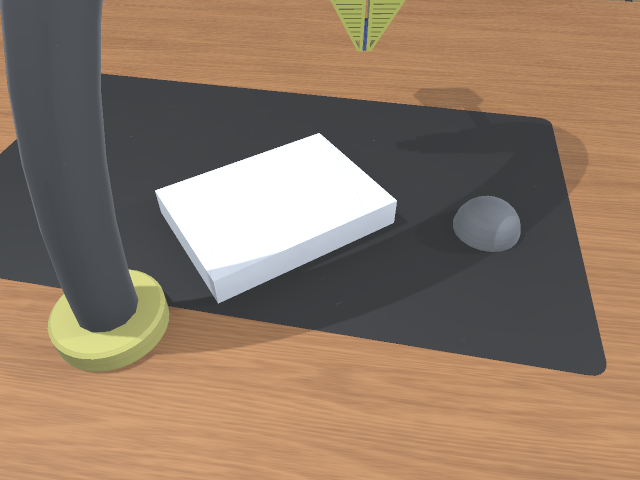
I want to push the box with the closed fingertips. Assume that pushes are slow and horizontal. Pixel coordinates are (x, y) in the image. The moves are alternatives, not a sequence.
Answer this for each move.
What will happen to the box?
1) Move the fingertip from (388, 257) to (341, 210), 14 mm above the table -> It slides, and turns counterclockwise by about 15° (seen from above).
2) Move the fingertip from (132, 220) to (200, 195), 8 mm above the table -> It slides, and turns clockwise by about 15° (seen from above).
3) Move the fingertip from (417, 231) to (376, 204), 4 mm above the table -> It slides, and turns counterclockwise by about 15° (seen from above).
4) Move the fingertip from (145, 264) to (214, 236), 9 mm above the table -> It slides along with almost no turn.
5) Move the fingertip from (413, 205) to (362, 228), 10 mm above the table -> It slides, and turns clockwise by about 15° (seen from above).
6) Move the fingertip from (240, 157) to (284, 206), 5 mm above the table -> It slides, and turns clockwise by about 25° (seen from above).
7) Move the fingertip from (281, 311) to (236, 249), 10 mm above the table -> It slides, and turns clockwise by about 20° (seen from above).
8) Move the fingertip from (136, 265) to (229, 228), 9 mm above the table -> It slides along with almost no turn.
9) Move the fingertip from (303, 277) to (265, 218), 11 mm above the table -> It slides, and turns clockwise by about 20° (seen from above).
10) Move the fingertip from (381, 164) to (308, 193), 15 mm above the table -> It slides along with almost no turn.
